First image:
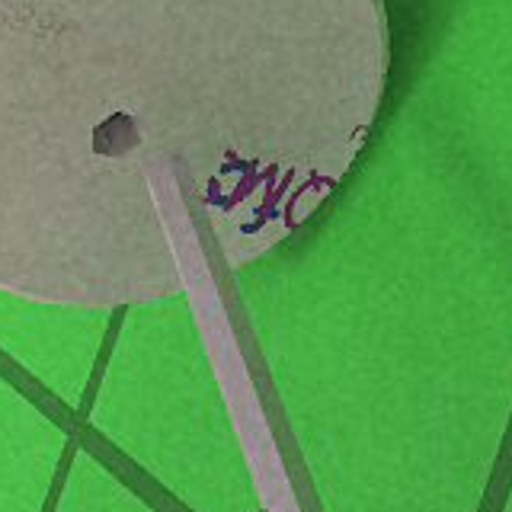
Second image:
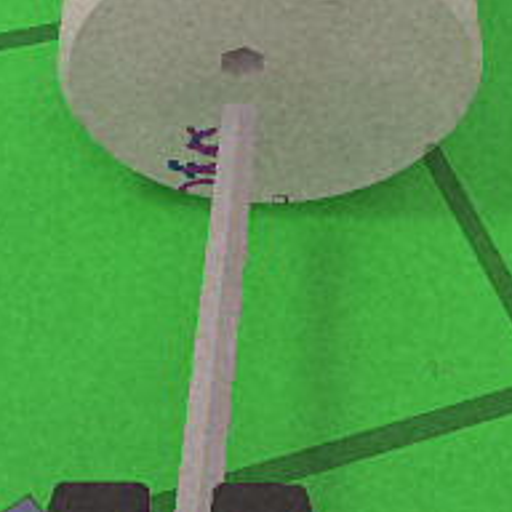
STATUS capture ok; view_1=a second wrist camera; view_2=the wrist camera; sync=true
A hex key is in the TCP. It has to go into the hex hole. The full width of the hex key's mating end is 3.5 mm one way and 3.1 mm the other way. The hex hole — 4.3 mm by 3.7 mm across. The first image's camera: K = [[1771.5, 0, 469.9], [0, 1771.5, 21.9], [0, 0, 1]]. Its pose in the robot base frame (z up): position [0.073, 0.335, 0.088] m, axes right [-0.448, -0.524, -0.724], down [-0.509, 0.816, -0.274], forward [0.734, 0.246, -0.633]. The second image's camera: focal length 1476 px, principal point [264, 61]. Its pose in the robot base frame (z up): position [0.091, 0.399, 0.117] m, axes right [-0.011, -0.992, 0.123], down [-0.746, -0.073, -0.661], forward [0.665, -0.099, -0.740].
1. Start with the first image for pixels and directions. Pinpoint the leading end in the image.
[164, 166]
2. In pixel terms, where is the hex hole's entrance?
[118, 135]
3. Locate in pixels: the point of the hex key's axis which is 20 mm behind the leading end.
[236, 358]
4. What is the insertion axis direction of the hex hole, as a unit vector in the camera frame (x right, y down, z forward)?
[-0.45, -0.51, 0.73]
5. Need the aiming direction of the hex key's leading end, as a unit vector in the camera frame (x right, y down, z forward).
[-0.36, -0.56, 0.75]
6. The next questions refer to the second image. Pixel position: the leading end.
[240, 112]
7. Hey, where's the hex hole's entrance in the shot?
[242, 63]
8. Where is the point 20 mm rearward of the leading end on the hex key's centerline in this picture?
[220, 299]
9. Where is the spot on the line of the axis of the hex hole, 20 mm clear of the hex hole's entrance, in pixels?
[243, 255]
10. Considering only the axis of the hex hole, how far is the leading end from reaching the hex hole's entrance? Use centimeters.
0.31 cm
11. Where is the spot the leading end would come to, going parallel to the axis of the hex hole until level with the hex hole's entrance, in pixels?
[240, 84]
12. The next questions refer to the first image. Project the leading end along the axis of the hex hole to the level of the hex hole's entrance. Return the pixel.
[151, 142]
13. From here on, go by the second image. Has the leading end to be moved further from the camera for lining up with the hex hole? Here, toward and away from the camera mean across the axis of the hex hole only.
No
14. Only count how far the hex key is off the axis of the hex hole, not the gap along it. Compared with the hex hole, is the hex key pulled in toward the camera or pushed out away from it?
Pushed out
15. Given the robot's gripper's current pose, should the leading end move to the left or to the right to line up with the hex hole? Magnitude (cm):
Right, 0.02 cm
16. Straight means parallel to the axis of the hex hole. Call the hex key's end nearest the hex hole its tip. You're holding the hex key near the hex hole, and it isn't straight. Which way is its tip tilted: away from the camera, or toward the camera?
away
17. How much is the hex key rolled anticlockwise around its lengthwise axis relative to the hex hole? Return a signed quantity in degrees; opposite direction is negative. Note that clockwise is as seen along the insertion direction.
4
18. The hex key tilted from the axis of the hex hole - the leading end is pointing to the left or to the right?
Right
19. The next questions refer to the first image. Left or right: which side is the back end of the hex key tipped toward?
Left
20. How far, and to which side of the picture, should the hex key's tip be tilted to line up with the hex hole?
6° to the left
